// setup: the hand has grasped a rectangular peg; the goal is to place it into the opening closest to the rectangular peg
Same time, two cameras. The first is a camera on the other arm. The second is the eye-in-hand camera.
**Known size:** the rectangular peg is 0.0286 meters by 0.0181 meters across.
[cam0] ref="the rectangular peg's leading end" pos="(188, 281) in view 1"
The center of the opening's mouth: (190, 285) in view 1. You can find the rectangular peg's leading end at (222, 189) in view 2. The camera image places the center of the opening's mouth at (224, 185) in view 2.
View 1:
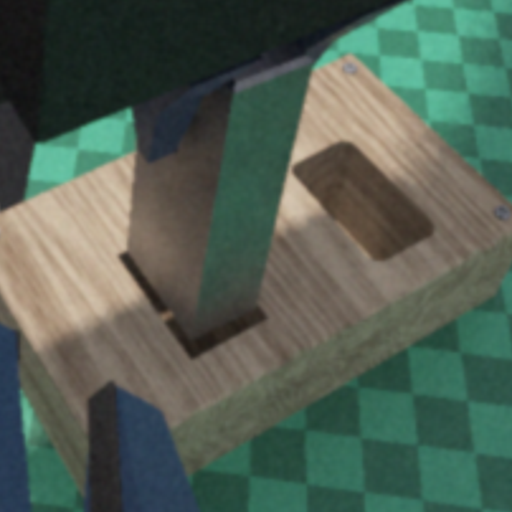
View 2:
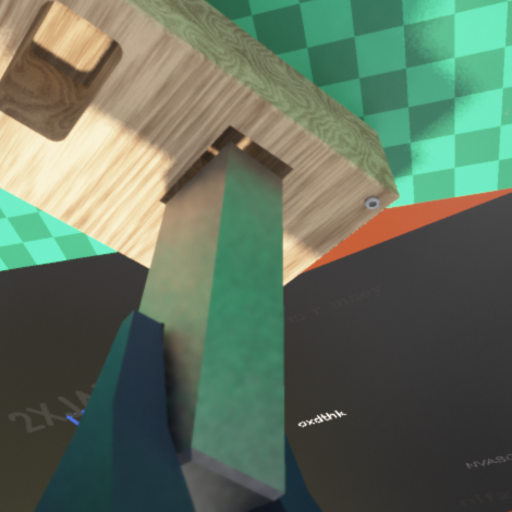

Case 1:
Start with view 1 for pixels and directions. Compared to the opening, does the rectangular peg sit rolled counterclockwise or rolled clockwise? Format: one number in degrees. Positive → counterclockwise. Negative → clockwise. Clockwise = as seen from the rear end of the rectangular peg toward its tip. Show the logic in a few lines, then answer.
Across its tip, its midline runs from (161, 294) to (216, 269)
Matched to the opening, that would run from (161, 295) to (215, 268)
So it's rolled about 1° clockwise
Answer: -1
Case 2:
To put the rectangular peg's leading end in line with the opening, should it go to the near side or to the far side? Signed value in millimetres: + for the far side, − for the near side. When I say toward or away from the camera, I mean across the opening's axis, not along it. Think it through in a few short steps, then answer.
View 1: tip at (188, 281), opening at (190, 285)
View 2: tip at (222, 189), opening at (224, 185)
Let g be the gap along the axis, d the offset away from view 1's camera, and s the offset to the right in view 1
s ≈ -0.6 mm
In view 1 it looks 0.9 mm out along the axis: 0.54 g + 0.84 d = 0.9
In view 2 it looks -0.4 mm across the axis (right is positive): -0.98 d - 0.21 s = -0.4
Solving: g = 0.8 mm, d = 0.5 mm
Answer: -0.5
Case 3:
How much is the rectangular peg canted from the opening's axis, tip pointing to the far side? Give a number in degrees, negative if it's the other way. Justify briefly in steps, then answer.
If it were straight, the rectangular peg would be seen about 33° from end-on
It's seen about 36° from end-on
Its rear end leans 36 - 33 = 3° to the far side, so its tip points to the near side
Answer: -3
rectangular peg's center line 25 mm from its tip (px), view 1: (199, 215)
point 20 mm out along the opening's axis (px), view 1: (198, 237)
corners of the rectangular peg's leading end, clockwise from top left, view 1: (132, 254), (186, 230), (247, 310), (191, 337)
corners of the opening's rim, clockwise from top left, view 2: (229, 124), (294, 168), (219, 236), (158, 200)
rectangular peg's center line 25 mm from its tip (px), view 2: (214, 253)
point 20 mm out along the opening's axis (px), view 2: (221, 234)
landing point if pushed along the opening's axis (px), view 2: (222, 187)
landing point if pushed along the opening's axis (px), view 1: (188, 283)
